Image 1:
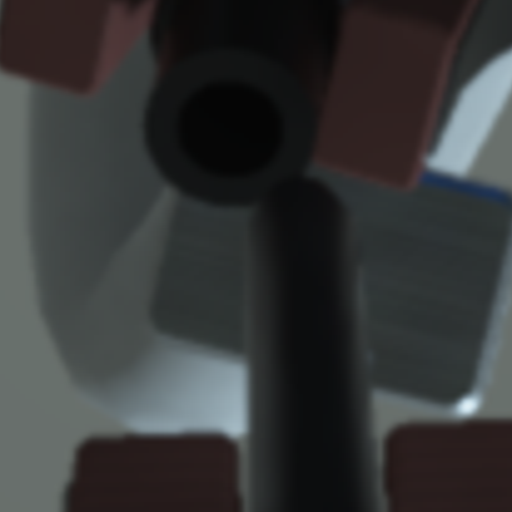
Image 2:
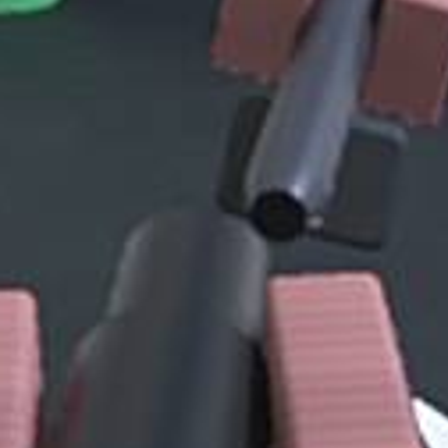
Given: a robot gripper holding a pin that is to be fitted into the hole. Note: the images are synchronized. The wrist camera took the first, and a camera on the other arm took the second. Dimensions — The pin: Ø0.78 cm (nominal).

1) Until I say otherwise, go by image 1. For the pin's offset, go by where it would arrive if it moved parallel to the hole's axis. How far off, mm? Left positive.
-6.0 mm
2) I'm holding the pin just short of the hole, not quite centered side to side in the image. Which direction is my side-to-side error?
Rightward.
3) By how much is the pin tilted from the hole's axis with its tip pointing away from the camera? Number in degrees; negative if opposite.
1
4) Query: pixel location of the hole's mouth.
(230, 129)
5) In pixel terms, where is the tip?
(300, 209)
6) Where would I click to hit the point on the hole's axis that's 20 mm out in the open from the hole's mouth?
(205, 249)
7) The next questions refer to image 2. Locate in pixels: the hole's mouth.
(197, 275)
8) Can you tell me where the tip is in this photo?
(278, 216)
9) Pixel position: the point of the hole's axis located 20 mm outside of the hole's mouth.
(220, 167)
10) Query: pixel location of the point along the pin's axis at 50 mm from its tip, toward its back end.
(344, 14)
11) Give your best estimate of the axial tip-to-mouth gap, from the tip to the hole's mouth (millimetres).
11.8 mm
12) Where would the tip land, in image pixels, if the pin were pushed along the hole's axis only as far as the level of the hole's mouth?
(268, 283)
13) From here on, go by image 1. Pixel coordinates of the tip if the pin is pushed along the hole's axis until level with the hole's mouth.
(310, 140)
